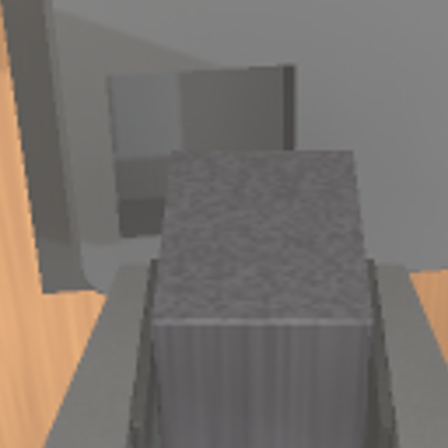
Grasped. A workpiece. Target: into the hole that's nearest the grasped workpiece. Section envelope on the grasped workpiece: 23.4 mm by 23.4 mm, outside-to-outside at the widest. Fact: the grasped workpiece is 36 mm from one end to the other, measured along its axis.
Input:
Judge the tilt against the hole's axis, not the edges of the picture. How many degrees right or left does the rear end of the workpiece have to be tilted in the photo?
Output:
8.1° right.
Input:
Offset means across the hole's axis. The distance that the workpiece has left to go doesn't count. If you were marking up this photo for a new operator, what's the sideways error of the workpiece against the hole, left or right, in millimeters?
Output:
Right, 5.4 mm
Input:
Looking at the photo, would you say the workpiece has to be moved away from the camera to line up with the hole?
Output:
No
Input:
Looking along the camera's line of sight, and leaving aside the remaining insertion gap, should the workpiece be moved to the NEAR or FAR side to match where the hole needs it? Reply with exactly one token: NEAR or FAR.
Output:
NEAR
